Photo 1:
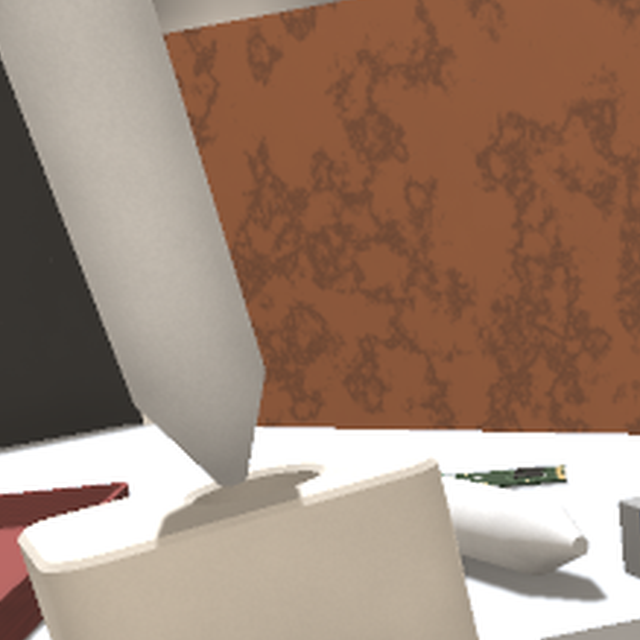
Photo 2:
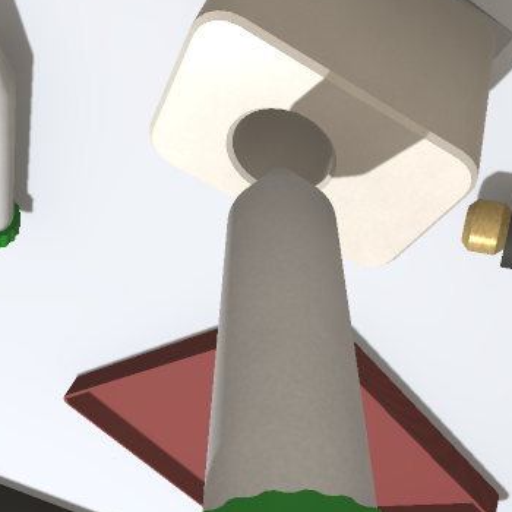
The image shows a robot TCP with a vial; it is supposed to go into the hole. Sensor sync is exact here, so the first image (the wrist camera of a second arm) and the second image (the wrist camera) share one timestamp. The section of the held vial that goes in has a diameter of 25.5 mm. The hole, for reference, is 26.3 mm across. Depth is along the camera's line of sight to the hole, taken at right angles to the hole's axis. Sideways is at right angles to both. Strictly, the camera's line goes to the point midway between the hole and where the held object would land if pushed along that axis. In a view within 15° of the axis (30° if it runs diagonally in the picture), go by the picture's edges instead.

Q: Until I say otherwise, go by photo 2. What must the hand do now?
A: Swing the vial's rear end 10.3° to the left and 18.1° further from the camera, pivoting on its tip. Shift the vial 2.0 mm to the left and 6.0 mm nearer to the camera. Then guide it straight in.
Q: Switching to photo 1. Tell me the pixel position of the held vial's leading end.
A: (232, 478)
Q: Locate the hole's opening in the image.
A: (255, 483)
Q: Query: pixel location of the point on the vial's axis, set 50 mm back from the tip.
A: (156, 258)
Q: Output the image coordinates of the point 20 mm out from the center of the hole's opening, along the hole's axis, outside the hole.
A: (229, 389)
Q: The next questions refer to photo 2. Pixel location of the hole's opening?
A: (280, 155)
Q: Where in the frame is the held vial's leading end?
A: (280, 177)
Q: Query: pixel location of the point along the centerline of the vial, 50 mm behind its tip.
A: (283, 297)
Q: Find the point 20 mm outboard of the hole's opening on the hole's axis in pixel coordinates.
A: (259, 210)
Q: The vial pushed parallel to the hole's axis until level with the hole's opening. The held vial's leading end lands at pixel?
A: (281, 174)
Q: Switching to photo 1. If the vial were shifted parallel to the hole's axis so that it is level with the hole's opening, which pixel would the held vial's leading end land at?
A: (233, 483)
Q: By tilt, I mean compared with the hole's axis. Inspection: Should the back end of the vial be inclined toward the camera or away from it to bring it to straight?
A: The back end should be inclined 20.6° away from the camera.
